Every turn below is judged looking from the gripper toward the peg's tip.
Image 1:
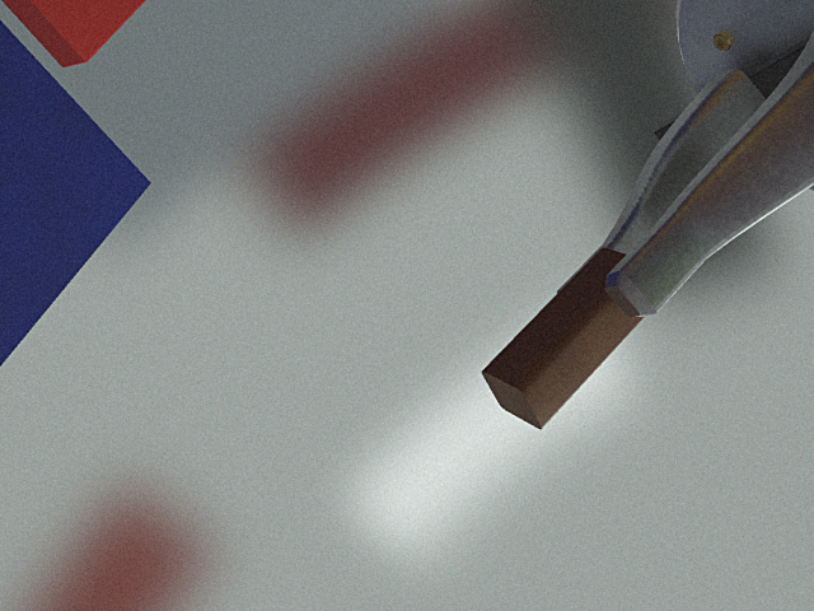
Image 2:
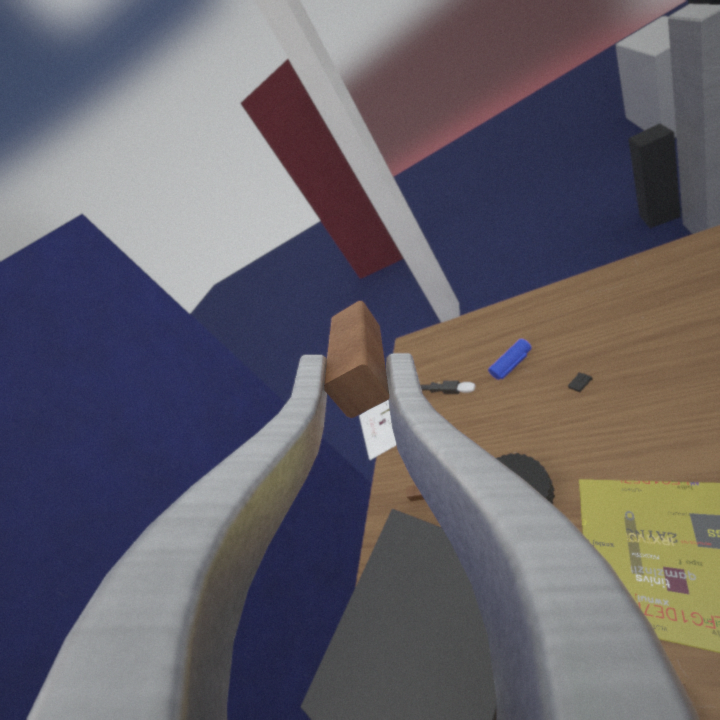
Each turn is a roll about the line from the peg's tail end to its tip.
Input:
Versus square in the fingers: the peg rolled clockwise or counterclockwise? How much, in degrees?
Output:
Counterclockwise, 32 deg
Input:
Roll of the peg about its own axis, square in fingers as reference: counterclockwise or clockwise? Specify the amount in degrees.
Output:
Counterclockwise, 32 deg
